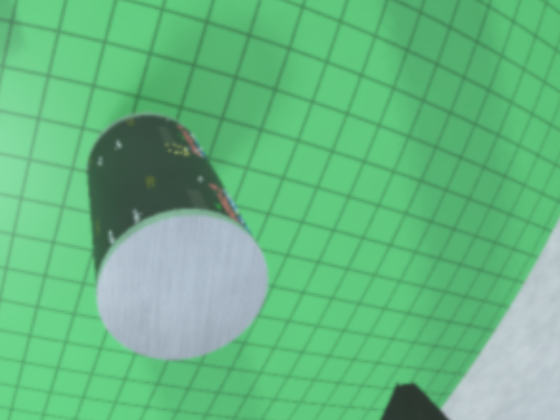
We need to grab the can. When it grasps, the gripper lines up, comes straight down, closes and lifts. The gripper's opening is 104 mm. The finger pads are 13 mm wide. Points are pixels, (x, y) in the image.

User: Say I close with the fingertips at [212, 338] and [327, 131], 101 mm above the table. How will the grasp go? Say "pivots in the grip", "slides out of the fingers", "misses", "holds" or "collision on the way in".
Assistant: slides out of the fingers
